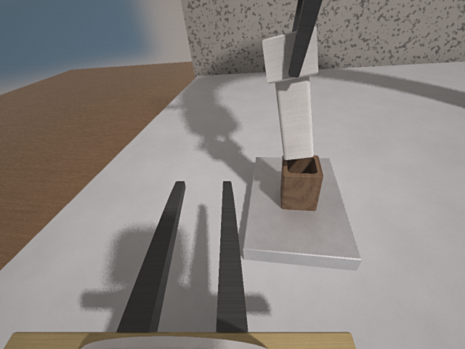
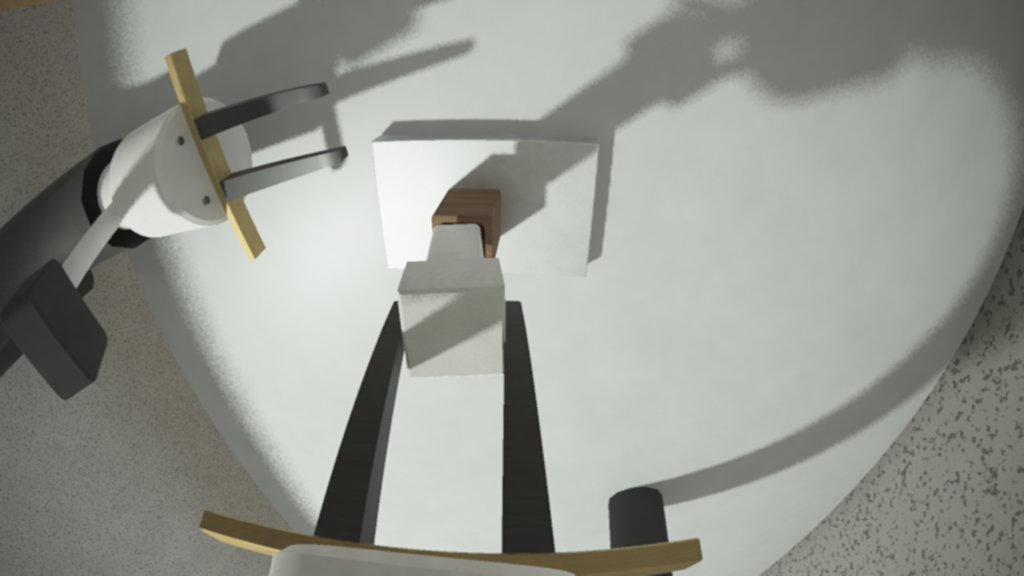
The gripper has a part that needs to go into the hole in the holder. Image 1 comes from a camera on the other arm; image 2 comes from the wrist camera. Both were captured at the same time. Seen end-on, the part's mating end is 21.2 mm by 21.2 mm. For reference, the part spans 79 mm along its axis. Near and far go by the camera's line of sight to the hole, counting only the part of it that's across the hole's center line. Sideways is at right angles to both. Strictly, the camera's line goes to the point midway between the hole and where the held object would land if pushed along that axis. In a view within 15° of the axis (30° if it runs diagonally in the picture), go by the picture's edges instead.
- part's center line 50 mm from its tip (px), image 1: [291, 84]
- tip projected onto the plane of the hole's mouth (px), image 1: [296, 164]
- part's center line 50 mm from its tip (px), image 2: [455, 294]
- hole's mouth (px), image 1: [301, 164]
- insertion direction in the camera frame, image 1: [0.09, 0.78, 0.62]
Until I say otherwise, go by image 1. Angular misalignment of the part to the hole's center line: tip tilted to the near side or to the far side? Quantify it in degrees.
near side, 9°
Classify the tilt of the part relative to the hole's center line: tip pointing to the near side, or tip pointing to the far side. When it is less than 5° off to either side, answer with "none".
near side
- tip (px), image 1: [297, 153]
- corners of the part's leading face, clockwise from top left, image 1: [283, 149], [310, 146], [314, 156], [283, 160]
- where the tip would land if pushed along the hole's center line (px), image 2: [461, 236]
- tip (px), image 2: [457, 247]
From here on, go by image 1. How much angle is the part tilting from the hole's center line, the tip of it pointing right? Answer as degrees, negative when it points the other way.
10
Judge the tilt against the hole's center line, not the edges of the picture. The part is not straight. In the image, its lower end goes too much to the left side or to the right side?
right
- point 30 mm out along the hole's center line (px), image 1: [305, 130]
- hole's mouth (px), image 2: [462, 243]
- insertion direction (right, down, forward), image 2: [0.08, -0.54, 0.84]
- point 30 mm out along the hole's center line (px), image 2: [449, 276]
